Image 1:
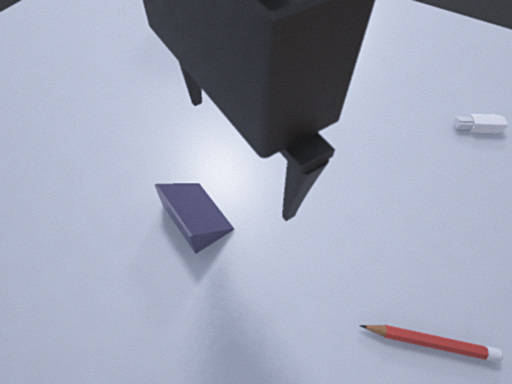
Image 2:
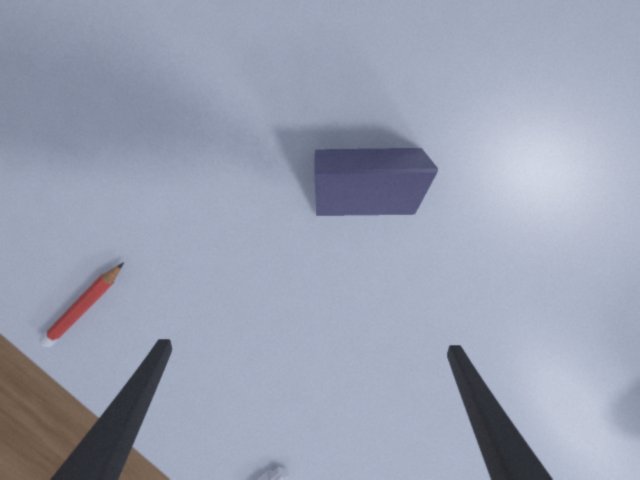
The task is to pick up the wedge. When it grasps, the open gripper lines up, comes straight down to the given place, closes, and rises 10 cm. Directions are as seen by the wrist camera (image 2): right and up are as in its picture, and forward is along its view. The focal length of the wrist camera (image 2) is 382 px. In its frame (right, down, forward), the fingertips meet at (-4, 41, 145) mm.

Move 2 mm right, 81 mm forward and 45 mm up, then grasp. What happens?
The fingers miss it, and close on air.

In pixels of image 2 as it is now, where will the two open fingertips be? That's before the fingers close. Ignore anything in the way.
(227, 230) and (404, 235)

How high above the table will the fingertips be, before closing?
11 mm

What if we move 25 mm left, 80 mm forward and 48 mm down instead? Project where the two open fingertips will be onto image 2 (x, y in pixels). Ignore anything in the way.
(181, 389) and (359, 392)
